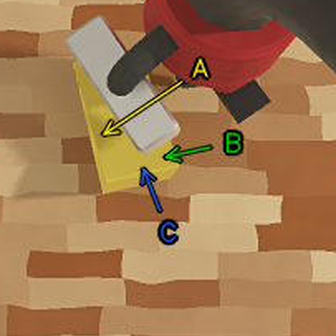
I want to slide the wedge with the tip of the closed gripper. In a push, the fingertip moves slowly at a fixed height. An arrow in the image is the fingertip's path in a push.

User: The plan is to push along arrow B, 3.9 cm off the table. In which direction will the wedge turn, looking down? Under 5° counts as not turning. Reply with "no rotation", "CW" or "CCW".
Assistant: CW
